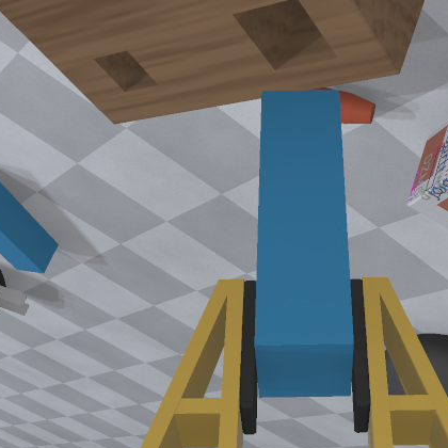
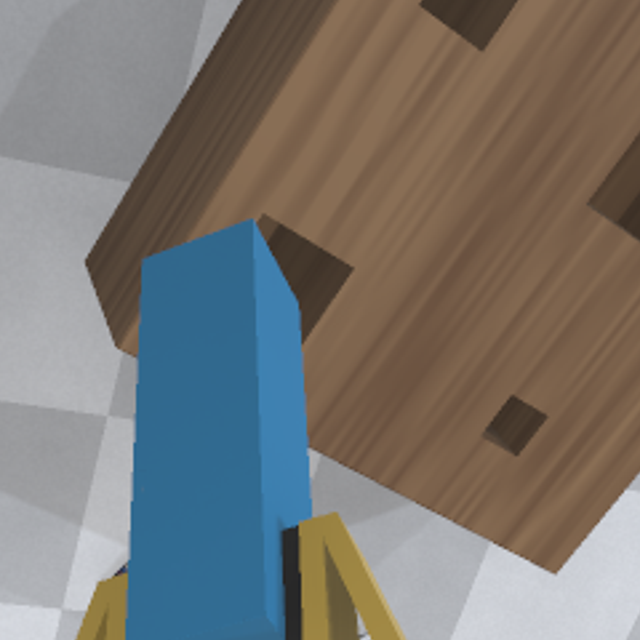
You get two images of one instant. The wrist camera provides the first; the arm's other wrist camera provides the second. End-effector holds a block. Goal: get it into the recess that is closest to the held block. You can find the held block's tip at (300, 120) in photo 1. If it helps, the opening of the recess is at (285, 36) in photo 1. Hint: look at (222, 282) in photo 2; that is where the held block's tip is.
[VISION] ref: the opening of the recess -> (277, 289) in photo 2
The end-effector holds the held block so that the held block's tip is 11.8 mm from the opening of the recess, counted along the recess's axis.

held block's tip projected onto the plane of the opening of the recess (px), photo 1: (317, 77)
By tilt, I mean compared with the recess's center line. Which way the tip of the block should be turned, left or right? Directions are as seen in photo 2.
It should be turned to the left.
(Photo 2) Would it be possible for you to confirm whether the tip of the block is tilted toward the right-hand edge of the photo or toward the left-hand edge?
It is tilted toward the right-hand edge.
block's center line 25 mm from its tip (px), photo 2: (223, 417)
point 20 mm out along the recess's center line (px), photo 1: (253, 111)
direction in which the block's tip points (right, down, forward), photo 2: [-0.02, -0.78, 0.63]
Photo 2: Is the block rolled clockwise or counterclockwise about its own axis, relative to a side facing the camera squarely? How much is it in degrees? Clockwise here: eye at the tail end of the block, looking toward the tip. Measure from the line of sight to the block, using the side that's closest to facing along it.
24° counterclockwise
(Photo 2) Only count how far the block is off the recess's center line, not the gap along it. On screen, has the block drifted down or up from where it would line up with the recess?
Up
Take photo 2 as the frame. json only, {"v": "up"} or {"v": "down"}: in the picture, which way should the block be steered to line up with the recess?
{"v": "down"}
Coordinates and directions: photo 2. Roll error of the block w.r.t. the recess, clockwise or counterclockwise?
clockwise
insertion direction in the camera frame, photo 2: [-0.22, -0.53, 0.82]
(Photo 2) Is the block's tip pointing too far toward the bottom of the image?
No
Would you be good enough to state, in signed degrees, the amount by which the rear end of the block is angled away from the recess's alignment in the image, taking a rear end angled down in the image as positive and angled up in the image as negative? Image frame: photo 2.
+18°
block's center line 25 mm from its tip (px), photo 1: (302, 207)
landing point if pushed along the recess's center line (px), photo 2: (204, 251)
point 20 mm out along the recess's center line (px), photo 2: (314, 345)
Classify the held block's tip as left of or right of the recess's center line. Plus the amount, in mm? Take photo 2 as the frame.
11 mm left
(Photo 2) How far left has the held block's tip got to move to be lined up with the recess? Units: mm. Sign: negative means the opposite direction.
-11
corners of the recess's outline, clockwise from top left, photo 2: (263, 212), (354, 268), (291, 361), (199, 311)
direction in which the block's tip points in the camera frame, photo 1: [-0.02, -0.78, 0.63]
